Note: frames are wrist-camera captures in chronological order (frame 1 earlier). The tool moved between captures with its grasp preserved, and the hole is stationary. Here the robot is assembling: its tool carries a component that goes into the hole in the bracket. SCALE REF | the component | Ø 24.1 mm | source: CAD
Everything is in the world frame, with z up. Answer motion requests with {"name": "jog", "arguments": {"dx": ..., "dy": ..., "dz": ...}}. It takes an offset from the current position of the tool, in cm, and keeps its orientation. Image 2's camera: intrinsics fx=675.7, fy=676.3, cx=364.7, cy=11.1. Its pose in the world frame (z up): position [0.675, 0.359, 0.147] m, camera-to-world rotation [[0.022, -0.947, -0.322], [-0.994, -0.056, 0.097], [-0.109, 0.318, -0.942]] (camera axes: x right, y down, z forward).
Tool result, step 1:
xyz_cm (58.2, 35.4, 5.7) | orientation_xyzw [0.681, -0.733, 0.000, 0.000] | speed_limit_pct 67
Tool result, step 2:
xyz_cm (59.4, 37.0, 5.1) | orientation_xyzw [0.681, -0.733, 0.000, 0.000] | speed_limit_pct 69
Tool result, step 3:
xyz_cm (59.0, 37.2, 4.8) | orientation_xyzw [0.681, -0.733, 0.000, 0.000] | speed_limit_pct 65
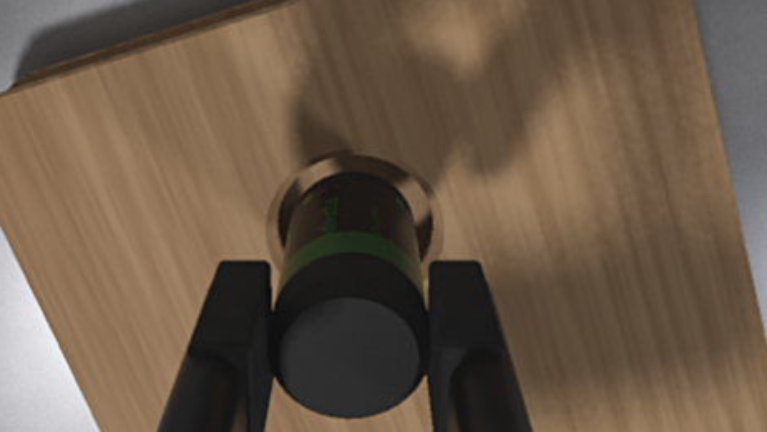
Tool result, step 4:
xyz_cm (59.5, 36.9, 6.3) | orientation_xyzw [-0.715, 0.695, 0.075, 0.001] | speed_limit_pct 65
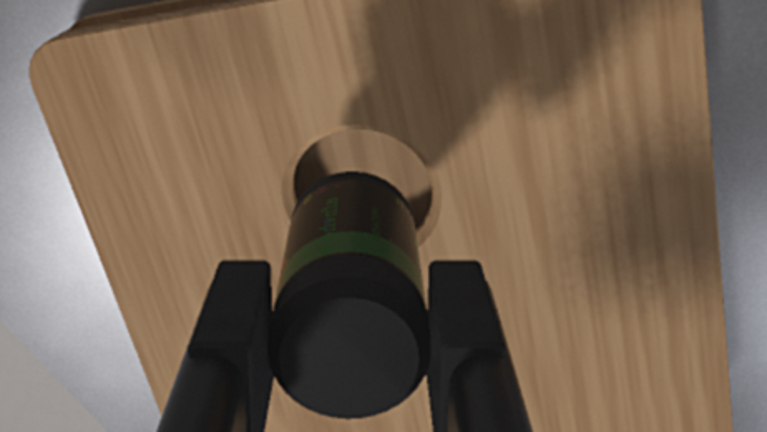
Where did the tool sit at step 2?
(59.4, 37.0, 5.1)
